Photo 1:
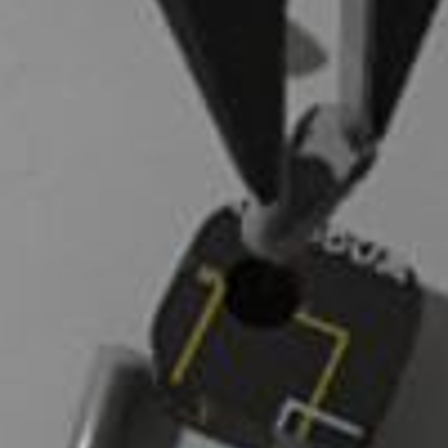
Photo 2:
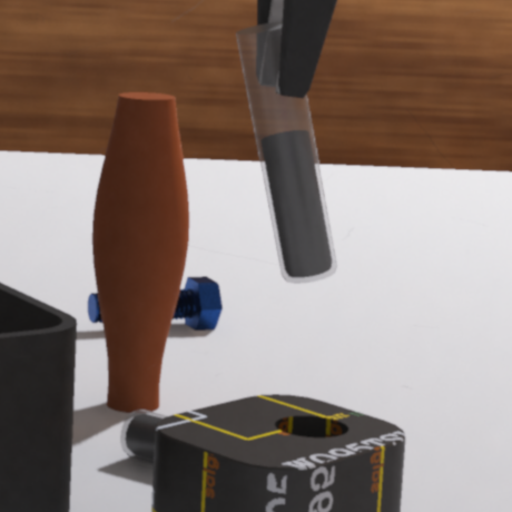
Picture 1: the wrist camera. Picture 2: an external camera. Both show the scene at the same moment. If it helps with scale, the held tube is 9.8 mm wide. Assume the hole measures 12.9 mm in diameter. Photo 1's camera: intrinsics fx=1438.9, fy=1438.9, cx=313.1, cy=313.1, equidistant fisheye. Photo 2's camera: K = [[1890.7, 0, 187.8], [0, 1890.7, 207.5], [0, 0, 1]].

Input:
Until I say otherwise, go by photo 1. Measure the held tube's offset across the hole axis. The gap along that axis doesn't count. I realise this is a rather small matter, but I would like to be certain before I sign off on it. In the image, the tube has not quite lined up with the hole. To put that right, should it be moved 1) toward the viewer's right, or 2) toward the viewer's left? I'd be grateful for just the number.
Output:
2
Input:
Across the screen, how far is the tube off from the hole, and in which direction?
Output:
1.2 mm to the right
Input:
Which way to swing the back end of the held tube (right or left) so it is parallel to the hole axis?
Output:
left
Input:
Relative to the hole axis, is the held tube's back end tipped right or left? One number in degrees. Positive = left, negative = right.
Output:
-7.8
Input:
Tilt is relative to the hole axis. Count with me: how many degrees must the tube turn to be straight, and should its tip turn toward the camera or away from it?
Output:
11.6 degrees, toward the camera.
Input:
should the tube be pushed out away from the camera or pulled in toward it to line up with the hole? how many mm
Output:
pushed out away from the camera, 1.5 mm
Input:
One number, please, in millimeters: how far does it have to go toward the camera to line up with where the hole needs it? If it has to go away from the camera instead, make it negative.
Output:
-1.5 mm
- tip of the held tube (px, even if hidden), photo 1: [275, 228]
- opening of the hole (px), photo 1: [263, 291]
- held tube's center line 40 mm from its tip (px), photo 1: [329, 152]
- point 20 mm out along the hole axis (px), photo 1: [266, 238]
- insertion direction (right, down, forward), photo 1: [-0.05, 0.36, 0.93]
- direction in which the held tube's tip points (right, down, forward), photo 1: [-0.18, 0.16, 0.97]
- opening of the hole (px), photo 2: [311, 426]
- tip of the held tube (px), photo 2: [310, 275]
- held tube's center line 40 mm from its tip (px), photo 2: [268, 47]
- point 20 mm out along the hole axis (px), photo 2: [318, 314]
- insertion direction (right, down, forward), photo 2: [-0.05, 0.98, 0.18]
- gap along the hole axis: 26.9 mm
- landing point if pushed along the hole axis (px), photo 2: [300, 426]
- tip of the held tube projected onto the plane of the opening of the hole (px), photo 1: [270, 300]
